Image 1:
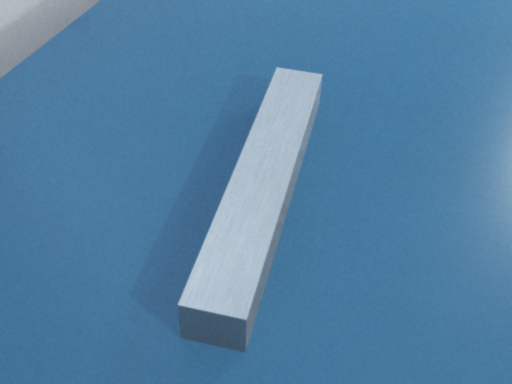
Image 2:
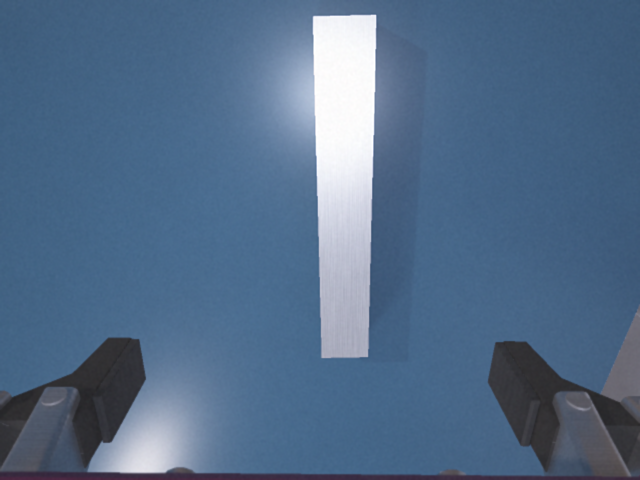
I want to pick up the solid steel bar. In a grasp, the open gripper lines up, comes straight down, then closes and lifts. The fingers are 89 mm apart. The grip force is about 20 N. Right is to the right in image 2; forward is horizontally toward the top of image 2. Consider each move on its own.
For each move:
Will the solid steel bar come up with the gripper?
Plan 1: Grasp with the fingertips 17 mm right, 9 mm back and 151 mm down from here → Yes
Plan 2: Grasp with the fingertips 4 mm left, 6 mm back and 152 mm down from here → Yes
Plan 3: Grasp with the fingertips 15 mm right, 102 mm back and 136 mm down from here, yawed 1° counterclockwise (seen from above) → No
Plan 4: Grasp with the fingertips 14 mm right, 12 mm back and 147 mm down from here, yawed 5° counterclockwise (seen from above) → Yes
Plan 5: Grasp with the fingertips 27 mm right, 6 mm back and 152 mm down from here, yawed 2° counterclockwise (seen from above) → Yes
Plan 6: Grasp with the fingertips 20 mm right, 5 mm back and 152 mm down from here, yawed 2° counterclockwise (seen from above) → Yes
